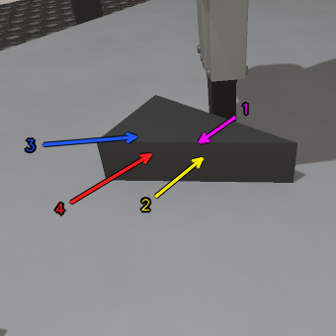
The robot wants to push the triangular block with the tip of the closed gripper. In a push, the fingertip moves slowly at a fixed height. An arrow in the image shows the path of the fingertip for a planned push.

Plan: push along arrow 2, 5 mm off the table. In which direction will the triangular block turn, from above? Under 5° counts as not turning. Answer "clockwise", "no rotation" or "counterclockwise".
counterclockwise
